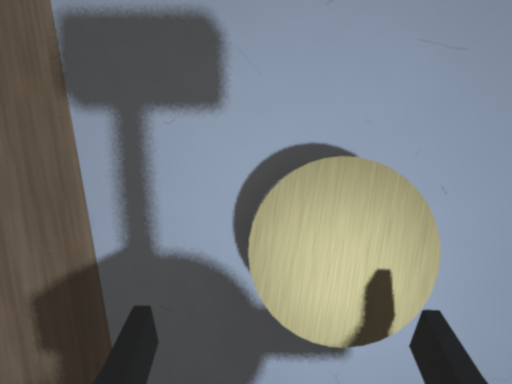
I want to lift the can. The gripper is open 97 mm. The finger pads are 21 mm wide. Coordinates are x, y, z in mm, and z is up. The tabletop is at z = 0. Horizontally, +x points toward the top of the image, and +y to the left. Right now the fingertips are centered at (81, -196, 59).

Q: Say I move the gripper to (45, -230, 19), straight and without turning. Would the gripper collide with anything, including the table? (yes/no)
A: no
